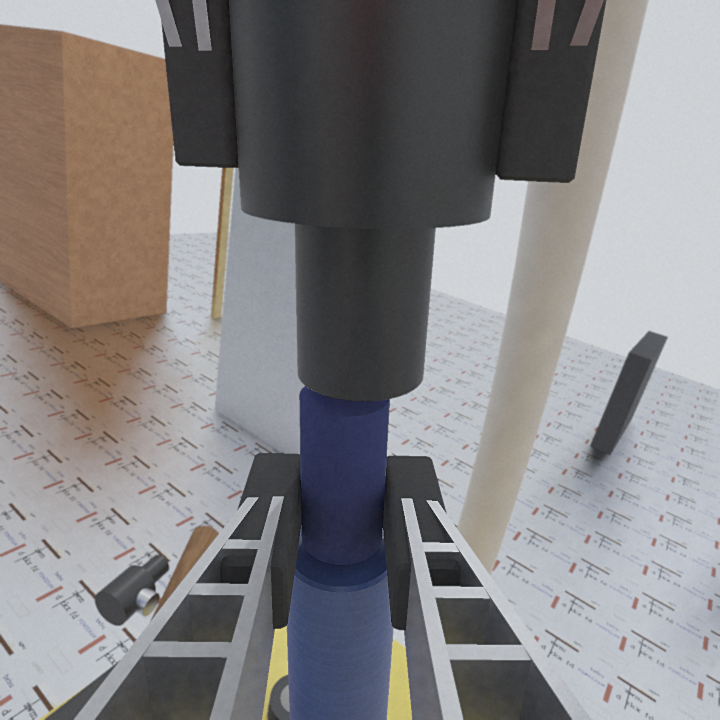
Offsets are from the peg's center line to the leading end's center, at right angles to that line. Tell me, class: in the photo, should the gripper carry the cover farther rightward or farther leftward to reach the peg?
It should carry it farther leftward.
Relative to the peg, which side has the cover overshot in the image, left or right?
Right
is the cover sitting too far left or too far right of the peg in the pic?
too far right
